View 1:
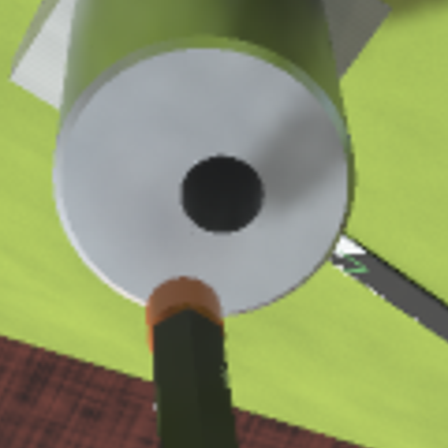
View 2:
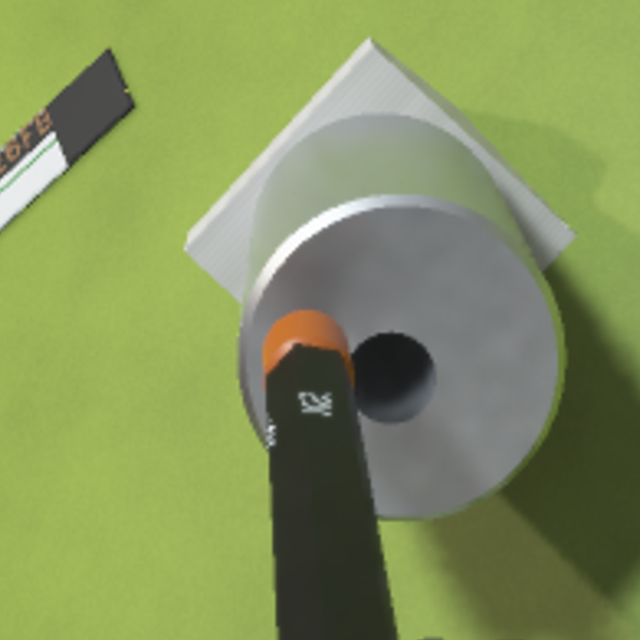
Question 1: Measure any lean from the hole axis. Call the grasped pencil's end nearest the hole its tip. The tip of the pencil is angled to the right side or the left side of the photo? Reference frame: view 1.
It is angled to the left side.

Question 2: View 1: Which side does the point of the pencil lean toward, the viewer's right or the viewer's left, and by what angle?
The viewer's left, 2°

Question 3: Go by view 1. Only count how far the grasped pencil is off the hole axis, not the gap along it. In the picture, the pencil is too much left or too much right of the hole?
Too much left

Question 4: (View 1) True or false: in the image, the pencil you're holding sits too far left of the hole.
True

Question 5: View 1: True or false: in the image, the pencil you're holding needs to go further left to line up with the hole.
False

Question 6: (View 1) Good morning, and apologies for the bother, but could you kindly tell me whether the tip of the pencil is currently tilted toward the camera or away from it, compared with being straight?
Away

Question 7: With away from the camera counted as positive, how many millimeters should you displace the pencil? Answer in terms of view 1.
-9.7 mm

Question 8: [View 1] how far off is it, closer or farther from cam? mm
farther, 9.7 mm
